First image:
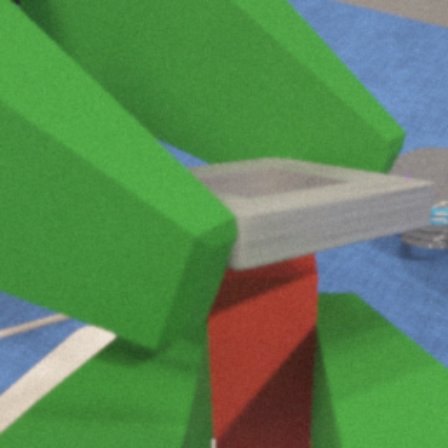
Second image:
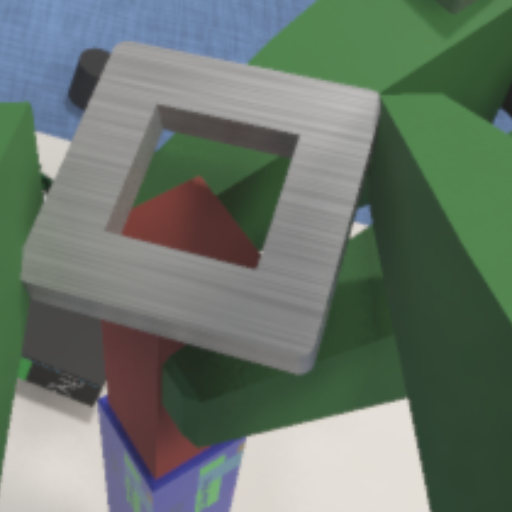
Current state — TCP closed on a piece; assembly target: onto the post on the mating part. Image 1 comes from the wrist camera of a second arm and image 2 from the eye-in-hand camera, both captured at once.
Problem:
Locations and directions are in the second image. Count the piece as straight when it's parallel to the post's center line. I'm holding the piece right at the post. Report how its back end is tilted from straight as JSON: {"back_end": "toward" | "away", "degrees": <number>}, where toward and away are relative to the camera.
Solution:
{"back_end": "toward", "degrees": 6}
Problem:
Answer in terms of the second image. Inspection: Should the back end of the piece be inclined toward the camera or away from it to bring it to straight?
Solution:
The back end should be inclined 6° away from the camera.
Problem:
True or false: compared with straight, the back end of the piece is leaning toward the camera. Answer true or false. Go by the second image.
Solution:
true
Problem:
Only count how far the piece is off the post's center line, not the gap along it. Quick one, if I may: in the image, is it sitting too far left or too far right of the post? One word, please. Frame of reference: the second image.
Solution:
right
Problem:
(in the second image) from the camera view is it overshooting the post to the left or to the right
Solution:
to the right
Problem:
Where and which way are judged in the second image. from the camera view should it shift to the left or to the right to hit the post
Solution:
to the left
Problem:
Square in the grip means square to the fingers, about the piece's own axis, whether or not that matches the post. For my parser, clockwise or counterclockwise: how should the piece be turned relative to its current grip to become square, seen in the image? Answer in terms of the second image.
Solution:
counterclockwise
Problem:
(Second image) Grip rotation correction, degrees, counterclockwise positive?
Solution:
+19°
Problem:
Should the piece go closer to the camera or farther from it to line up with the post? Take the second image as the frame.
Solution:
Closer
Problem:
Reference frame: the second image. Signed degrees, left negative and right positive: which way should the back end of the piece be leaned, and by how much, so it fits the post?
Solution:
+8°
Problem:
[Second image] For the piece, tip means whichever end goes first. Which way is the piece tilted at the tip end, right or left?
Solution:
Right
